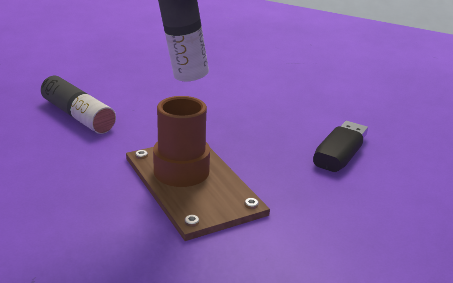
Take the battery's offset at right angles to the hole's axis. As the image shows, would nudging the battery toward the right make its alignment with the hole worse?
Yes
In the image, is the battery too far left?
No
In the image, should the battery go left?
Yes
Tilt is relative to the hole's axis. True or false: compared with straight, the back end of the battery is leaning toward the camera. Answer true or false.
true
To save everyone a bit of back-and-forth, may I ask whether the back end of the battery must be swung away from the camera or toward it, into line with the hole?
Away
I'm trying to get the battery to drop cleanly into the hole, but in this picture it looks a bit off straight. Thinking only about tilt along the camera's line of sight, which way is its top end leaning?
Toward the camera
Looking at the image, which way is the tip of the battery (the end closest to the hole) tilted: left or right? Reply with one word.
right
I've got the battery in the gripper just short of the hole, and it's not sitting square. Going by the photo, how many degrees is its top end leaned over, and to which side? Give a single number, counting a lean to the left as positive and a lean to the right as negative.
10°
